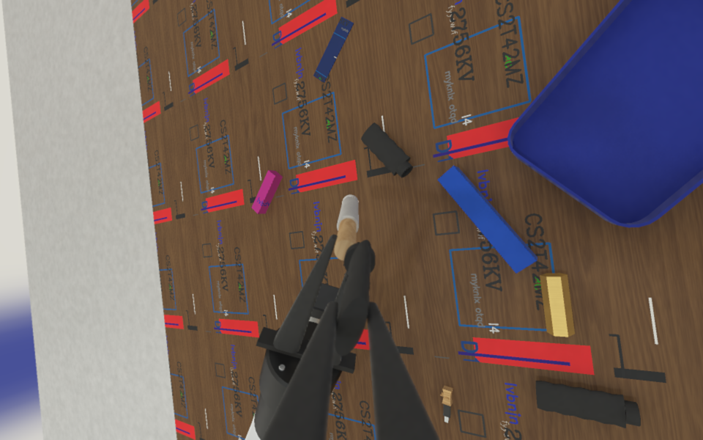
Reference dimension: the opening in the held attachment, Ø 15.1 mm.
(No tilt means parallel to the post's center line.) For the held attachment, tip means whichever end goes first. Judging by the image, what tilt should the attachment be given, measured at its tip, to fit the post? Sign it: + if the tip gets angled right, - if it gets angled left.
-3°

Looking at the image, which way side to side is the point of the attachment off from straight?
Right

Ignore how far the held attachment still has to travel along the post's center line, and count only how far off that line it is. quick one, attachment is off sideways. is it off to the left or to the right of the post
to the right

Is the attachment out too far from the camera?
Yes

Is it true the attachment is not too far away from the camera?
No

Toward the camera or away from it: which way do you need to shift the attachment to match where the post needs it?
Toward
